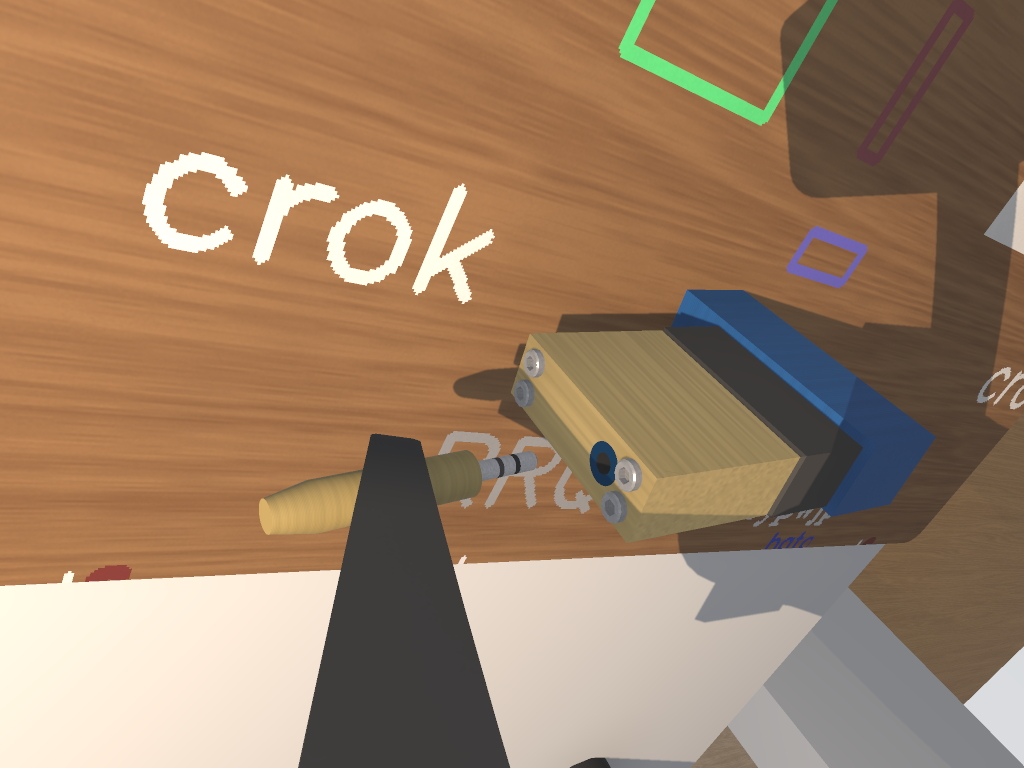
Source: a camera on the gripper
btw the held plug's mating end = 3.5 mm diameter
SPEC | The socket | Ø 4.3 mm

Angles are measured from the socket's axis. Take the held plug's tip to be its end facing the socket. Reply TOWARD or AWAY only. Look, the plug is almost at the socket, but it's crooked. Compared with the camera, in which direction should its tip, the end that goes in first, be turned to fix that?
TOWARD

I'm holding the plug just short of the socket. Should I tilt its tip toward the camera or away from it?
Toward the camera.

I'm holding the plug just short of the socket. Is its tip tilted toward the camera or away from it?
Away from the camera.

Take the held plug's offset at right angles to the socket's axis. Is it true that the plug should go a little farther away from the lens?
No

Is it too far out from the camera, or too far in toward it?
Too far out from the camera, 2.2 mm.

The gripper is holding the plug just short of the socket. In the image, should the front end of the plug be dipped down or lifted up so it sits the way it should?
down

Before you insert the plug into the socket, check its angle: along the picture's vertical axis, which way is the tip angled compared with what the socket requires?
Up

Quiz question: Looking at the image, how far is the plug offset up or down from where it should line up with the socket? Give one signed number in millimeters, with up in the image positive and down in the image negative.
+2.3 mm

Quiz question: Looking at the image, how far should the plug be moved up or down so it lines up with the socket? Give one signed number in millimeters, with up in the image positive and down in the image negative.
-2.3 mm

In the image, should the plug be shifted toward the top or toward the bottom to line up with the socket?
Toward the bottom
